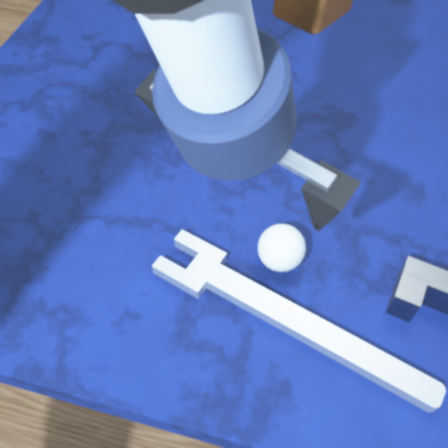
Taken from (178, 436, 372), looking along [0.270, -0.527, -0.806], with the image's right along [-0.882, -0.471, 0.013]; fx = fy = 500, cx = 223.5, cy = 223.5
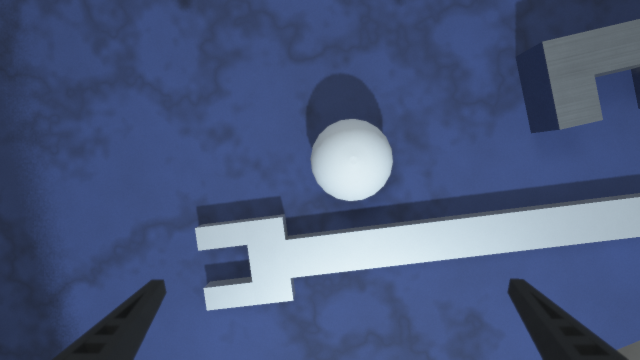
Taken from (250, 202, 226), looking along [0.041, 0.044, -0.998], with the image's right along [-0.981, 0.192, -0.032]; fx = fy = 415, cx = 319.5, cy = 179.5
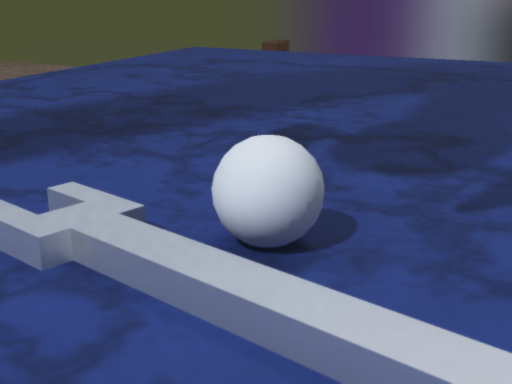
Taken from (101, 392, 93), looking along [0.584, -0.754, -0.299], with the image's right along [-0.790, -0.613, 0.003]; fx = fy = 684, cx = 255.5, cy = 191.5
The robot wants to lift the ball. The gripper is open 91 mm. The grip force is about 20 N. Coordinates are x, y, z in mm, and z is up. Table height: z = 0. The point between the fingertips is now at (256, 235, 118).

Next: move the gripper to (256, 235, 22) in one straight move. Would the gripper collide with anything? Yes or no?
No

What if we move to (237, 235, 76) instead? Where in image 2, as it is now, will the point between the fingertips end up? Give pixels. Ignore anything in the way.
(385, 241)

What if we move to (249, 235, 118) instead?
(362, 280)

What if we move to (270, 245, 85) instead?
(300, 291)

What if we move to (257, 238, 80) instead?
(334, 260)
